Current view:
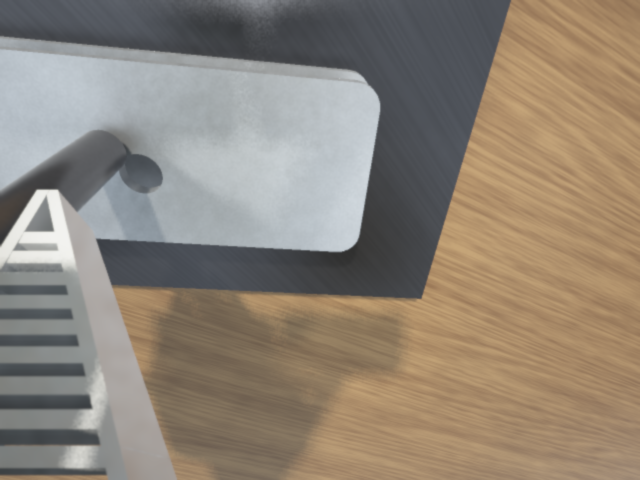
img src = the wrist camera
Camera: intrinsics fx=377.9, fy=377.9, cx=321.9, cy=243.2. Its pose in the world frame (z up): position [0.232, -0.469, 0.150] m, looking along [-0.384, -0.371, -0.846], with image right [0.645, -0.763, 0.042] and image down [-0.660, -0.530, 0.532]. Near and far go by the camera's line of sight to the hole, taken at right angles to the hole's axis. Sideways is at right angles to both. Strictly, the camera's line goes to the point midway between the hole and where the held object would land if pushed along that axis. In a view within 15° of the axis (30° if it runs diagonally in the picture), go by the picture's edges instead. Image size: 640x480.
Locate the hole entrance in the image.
(141, 174)

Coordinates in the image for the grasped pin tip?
(105, 149)

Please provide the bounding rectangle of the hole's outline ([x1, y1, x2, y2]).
[119, 154, 162, 193]

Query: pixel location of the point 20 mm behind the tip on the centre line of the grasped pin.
(74, 175)

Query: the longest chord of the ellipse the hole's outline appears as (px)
47

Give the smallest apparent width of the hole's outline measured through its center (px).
36

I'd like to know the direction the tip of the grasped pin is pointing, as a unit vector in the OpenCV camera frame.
[-0.09, -0.53, 0.84]

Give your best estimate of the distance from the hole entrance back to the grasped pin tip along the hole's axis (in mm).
2

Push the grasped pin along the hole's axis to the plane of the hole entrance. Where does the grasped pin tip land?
(108, 147)

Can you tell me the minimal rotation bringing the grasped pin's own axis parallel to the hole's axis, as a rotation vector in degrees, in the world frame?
[-2, -2, 0]

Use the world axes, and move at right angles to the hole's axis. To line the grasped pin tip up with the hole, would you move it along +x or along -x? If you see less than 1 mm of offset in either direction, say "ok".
-x

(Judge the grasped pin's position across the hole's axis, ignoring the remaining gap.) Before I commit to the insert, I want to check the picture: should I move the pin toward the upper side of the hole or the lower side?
Move it toward the lower side in the picture.

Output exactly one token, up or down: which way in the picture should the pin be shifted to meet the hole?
down

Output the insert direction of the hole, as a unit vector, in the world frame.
[0.00, 0.00, -1.00]

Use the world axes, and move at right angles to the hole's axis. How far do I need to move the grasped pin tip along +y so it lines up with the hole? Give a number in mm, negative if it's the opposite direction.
-11

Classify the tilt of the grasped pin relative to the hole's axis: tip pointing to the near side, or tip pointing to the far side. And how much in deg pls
2° to the far side

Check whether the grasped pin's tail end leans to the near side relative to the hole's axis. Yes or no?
Yes

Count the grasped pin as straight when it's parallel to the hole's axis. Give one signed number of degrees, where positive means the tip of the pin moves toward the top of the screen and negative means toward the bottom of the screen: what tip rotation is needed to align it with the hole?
-2

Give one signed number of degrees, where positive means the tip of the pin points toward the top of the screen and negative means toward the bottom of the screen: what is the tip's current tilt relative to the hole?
2

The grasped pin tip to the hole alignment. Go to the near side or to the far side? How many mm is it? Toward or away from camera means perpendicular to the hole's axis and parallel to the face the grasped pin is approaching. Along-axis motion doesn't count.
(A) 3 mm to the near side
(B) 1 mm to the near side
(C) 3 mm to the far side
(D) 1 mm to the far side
B

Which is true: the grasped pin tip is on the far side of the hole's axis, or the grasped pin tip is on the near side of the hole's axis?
Far side
